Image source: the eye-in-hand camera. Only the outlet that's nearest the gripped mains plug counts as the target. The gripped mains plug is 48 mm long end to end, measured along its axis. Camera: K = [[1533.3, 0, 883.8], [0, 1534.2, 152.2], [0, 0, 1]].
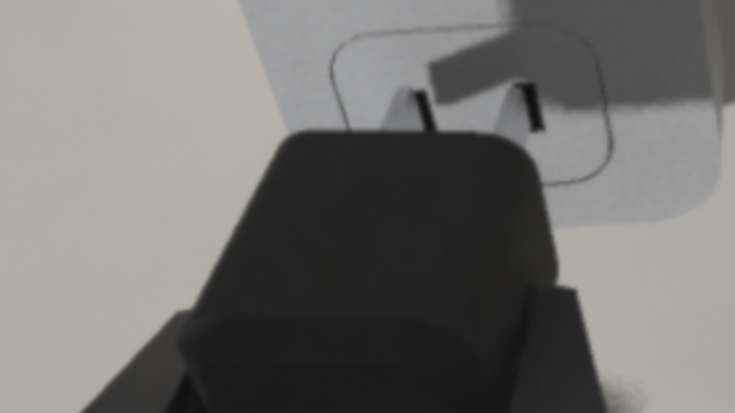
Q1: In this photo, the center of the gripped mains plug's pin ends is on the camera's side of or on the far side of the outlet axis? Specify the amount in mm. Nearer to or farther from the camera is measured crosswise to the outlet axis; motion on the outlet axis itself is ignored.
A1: camera's side, 3 mm
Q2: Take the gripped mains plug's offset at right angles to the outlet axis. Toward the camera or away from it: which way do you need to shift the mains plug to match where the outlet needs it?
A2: Away
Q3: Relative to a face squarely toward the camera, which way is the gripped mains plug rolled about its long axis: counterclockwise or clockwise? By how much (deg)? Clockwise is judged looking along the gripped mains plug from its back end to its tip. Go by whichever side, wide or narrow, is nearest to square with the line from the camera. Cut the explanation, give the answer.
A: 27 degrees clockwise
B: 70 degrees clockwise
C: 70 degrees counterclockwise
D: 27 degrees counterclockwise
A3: D
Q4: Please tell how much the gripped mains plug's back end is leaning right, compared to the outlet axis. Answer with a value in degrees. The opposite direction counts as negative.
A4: -6
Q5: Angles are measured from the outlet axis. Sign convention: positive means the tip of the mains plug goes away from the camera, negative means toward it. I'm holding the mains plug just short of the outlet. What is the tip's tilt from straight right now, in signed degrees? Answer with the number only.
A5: -2
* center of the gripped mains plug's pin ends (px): x=466, y=106
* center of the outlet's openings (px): x=475, y=111
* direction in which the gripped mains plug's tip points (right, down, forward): [0.04, -0.65, 0.76]
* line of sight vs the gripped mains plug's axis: 42 degrees
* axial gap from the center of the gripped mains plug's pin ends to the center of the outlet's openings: 3 mm
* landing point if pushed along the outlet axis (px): x=469, y=90
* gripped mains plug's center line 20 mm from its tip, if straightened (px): x=438, y=223
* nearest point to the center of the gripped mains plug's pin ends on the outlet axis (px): x=472, y=127
